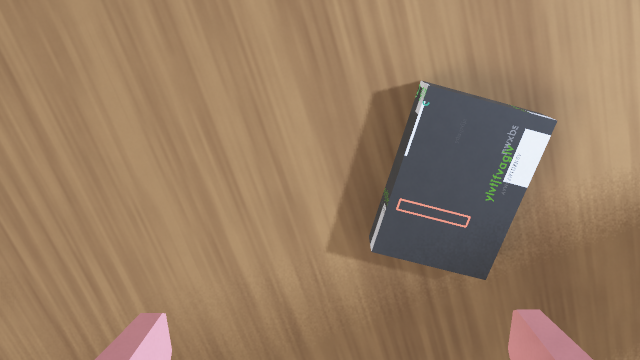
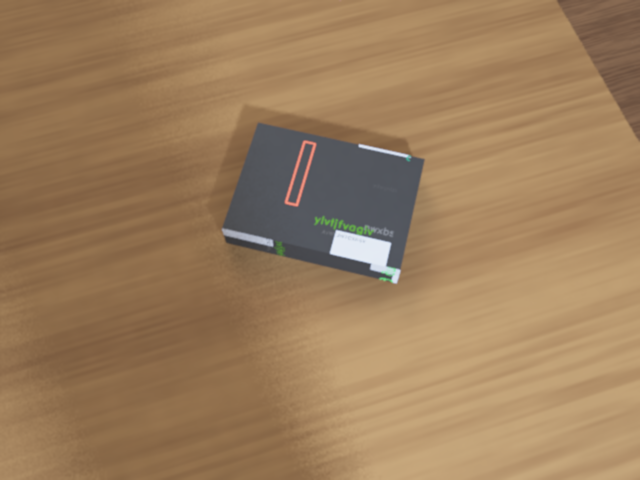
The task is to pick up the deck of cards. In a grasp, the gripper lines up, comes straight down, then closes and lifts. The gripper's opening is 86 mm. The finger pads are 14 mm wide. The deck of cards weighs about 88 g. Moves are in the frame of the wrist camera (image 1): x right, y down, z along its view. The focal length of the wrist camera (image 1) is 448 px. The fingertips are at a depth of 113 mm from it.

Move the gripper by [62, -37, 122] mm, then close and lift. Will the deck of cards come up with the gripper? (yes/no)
yes

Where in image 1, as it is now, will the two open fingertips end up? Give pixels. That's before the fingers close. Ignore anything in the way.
[363, 183] and [529, 180]

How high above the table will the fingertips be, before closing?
11 mm
